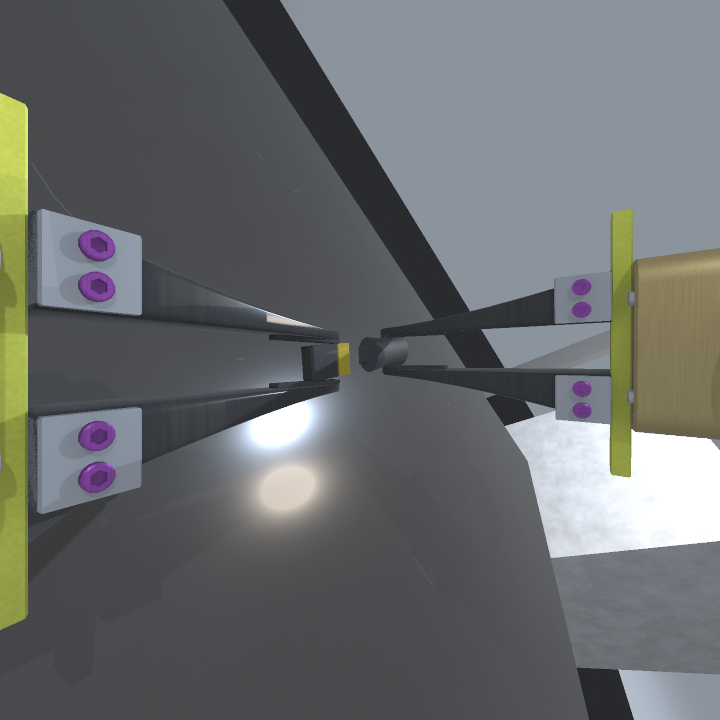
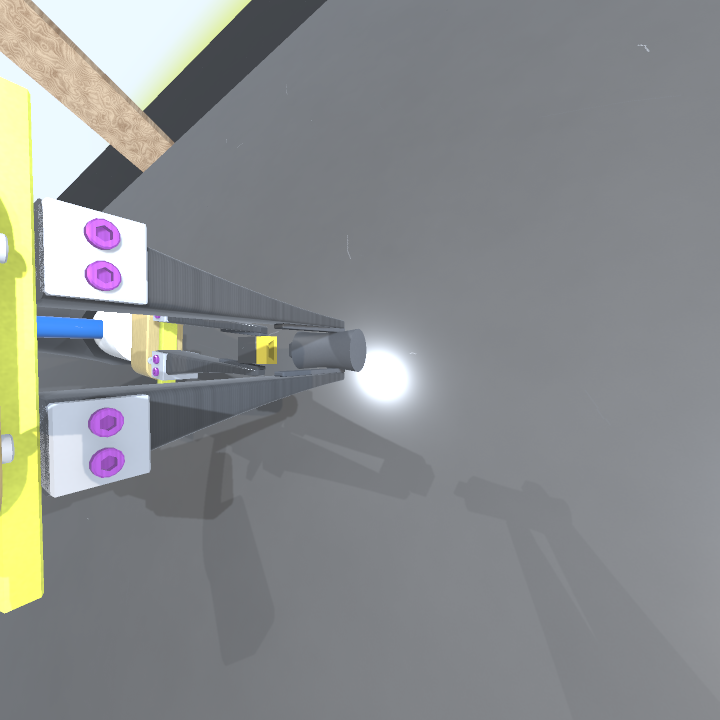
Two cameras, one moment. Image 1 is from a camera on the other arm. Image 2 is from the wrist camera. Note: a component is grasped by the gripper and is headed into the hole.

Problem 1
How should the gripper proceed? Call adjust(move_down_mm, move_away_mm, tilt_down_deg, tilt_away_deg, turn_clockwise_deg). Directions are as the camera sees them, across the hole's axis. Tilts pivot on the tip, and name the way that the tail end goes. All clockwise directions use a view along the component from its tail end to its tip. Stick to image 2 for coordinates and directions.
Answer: adjust(0.0, 0.0, 0, 0, 0)
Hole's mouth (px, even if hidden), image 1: [343, 358]
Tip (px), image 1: [360, 355]
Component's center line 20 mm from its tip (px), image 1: [381, 352]
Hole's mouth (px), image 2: [271, 350]
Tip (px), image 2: [290, 350]
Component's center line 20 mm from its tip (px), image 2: [322, 350]
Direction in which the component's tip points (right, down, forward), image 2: [-0.80, -0.02, 0.60]
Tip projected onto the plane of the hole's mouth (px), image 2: [271, 350]
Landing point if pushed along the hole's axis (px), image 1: [343, 358]
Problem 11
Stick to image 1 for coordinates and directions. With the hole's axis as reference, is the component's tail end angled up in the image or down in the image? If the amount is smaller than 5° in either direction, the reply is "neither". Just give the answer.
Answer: neither
